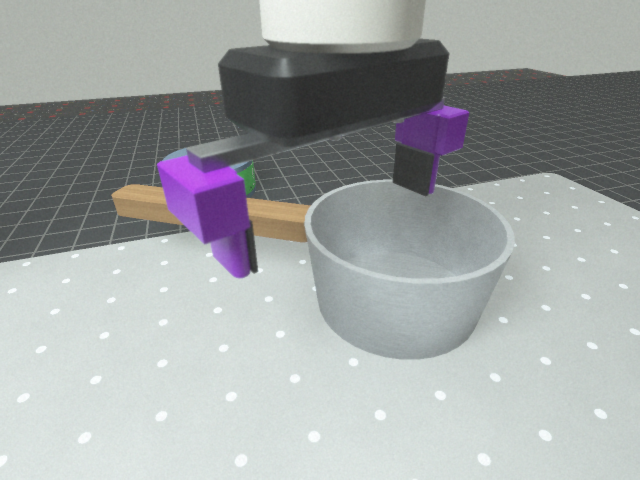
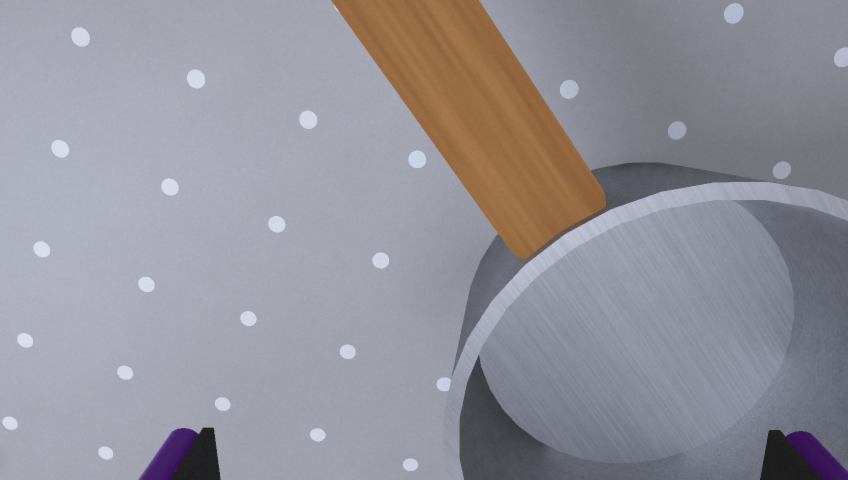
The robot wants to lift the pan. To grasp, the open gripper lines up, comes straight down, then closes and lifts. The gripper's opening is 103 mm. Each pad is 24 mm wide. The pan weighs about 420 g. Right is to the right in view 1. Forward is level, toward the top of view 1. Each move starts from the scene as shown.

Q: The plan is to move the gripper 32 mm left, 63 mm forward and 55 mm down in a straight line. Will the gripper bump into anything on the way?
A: Yes.

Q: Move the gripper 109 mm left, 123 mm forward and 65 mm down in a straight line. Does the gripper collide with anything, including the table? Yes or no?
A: Yes

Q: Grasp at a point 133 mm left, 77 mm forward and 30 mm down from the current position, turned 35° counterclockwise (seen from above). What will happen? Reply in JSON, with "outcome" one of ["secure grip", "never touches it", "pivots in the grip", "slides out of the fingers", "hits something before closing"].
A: {"outcome": "pivots in the grip"}
